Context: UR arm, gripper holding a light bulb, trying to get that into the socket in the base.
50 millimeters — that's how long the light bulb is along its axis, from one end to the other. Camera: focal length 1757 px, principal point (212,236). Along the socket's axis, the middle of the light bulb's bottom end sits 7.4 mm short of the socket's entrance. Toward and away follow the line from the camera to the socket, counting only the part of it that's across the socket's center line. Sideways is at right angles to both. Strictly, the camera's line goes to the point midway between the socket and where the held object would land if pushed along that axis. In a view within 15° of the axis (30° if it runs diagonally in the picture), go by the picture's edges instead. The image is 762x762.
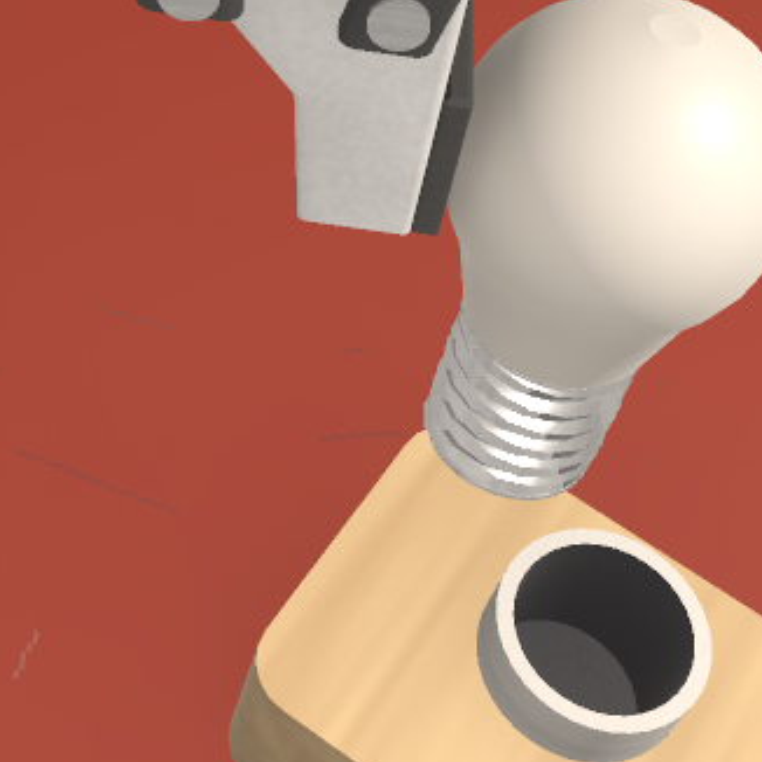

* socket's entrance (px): (604,627)
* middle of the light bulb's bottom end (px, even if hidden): (507,434)
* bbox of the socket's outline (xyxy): [514, 543, 694, 715]
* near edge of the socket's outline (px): (565,698)
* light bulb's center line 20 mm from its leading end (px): (565,293)
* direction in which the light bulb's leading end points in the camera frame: [-0.14, 0.70, 0.70]
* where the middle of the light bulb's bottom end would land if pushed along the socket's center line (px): (487,472)
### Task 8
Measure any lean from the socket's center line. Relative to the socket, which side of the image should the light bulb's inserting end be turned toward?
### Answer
Left
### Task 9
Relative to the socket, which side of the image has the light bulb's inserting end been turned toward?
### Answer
Right
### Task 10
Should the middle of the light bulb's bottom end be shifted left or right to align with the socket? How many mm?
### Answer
17 mm right
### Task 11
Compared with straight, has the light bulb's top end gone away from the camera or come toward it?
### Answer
Away
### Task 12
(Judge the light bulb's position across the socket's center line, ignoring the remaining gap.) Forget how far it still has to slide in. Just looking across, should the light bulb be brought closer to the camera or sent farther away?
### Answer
closer
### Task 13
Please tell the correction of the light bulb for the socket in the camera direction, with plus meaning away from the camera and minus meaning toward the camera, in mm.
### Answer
-8 mm
